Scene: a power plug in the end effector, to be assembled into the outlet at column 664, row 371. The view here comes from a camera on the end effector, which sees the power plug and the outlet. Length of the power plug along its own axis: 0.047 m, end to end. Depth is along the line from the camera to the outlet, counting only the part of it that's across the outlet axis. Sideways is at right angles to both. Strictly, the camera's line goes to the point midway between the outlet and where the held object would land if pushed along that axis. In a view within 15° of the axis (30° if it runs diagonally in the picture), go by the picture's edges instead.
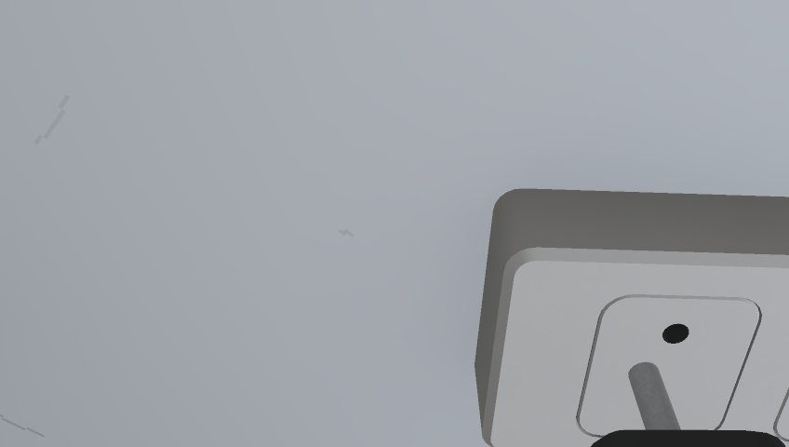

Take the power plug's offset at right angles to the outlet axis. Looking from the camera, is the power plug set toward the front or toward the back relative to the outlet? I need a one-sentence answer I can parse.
It is set toward the front.
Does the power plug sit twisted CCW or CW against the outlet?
It sits twisted 2° CCW.
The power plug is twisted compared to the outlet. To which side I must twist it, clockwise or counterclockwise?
Clockwise
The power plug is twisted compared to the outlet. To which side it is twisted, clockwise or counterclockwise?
Counterclockwise
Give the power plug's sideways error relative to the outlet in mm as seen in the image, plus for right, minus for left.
-7.4 mm
